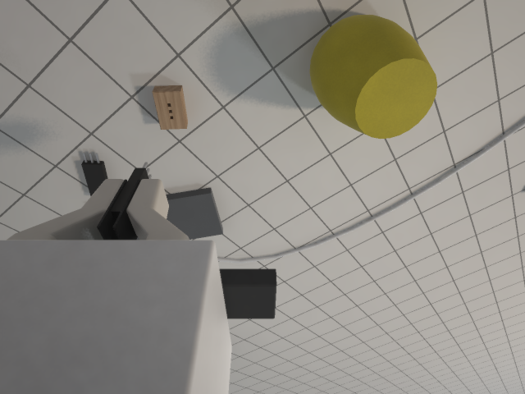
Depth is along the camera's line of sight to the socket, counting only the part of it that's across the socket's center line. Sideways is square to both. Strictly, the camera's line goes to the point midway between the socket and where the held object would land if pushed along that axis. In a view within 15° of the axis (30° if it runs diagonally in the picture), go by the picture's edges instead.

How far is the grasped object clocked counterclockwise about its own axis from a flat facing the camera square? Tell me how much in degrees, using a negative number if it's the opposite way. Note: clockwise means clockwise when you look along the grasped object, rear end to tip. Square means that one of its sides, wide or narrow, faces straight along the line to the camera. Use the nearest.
34

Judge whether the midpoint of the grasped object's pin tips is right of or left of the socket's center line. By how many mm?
1.9 mm left

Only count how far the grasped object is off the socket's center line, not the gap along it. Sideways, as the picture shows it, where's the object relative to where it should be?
Too far left

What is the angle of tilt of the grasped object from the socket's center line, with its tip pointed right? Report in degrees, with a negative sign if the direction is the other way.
6

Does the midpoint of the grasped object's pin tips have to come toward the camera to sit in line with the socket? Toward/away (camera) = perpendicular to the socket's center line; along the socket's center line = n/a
Yes

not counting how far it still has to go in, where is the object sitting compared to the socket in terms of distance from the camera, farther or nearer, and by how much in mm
farther, 13.3 mm
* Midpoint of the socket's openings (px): [170, 111]
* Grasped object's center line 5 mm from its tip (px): [145, 175]
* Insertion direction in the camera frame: [-0.12, -0.64, 0.76]
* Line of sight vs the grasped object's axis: 40 degrees
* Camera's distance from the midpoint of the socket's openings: 17.2 cm
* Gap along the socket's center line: 37.8 mm
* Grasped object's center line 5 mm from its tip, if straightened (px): [146, 175]
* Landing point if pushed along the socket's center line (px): [160, 130]
